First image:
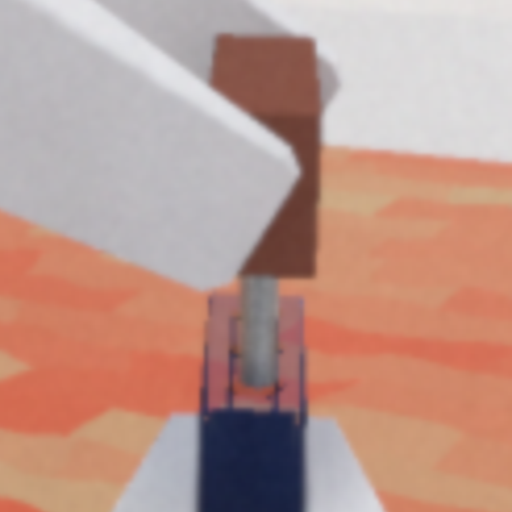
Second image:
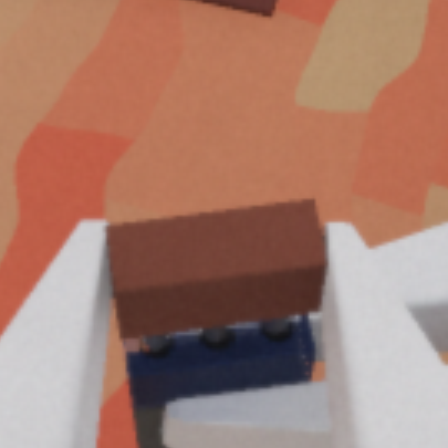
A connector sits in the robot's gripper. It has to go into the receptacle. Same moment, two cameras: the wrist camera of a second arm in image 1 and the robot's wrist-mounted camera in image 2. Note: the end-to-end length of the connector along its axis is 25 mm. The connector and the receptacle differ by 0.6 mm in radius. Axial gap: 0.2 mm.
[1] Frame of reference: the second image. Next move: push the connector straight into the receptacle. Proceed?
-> Yes. It's lined up and straight, so push it straight in.
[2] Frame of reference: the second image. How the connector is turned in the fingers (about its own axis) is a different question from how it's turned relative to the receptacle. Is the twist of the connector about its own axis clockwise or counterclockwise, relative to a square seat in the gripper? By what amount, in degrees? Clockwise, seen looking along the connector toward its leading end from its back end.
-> counterclockwise, 9 degrees
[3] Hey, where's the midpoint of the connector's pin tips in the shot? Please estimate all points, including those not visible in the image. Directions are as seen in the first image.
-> (257,342)
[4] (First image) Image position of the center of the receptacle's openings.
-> (254,345)
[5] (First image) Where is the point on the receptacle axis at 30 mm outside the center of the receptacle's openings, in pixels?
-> (264,7)
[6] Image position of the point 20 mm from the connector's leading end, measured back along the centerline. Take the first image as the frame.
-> (263,124)
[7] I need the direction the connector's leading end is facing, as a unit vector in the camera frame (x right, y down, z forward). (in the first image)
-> [-0.03, 0.90, 0.44]
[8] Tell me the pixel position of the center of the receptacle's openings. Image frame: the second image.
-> (217,332)
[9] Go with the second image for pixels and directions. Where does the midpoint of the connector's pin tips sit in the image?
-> (215,330)
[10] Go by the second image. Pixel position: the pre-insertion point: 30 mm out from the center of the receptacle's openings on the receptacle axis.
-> (218,223)
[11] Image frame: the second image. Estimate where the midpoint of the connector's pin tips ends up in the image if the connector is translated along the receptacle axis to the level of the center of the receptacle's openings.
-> (215,331)
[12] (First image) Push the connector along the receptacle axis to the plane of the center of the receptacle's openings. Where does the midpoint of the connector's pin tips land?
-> (257,344)
